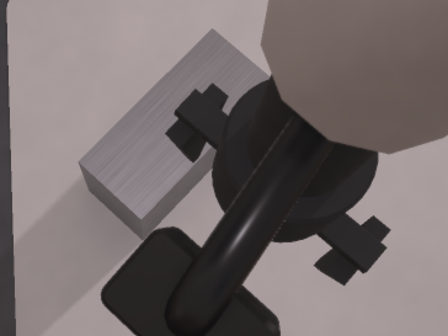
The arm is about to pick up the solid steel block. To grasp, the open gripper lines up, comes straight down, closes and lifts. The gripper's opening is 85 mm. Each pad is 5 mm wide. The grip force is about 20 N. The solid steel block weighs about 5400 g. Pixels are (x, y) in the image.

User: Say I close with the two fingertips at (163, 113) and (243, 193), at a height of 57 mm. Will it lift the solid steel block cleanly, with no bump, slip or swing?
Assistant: No.
